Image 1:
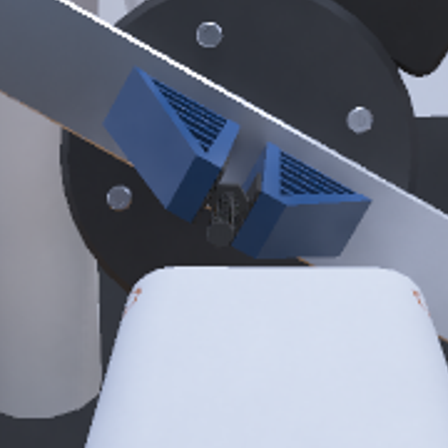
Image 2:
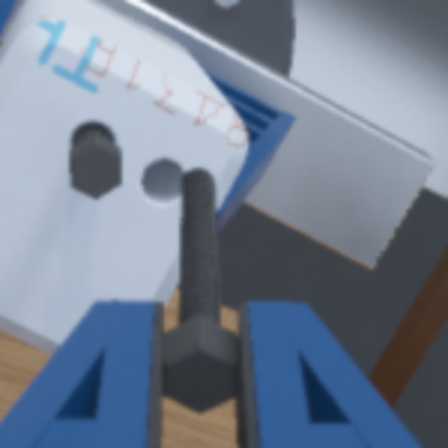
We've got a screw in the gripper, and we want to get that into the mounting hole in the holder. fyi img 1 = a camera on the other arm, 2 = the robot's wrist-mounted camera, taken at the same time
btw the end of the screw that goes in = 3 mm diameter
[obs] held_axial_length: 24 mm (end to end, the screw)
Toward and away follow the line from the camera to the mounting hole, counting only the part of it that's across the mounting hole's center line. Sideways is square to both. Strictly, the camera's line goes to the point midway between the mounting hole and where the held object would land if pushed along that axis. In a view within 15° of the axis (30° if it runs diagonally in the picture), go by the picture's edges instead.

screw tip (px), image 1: (220, 234)
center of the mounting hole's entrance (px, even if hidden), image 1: (206, 344)
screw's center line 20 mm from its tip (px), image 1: (228, 204)
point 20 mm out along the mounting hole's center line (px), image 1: (217, 244)
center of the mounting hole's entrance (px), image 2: (163, 182)
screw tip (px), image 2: (198, 181)
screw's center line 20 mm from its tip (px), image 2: (199, 338)
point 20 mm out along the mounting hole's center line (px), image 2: (190, 255)
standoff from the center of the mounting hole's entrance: 14.0 mm
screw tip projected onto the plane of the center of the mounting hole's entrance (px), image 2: (178, 140)
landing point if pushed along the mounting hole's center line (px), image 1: (213, 304)
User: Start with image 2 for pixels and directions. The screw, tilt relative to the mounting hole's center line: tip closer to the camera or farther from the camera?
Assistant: closer
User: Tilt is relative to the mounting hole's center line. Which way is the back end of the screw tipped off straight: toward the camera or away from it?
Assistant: The back end is tipped away from the camera.
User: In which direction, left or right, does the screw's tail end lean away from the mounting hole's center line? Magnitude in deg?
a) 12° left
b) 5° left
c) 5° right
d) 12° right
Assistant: a
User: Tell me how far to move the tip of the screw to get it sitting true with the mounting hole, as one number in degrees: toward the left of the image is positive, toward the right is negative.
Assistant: 12°
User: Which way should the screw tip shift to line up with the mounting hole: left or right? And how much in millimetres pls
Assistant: left, 2.9 mm
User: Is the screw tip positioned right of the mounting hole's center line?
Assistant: yes
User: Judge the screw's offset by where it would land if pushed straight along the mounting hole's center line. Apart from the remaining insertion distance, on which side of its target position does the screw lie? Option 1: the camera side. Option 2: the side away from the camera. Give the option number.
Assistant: 1
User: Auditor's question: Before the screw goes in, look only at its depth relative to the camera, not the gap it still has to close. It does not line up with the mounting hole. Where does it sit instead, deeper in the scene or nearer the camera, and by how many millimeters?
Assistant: Nearer the camera, 3.2 mm
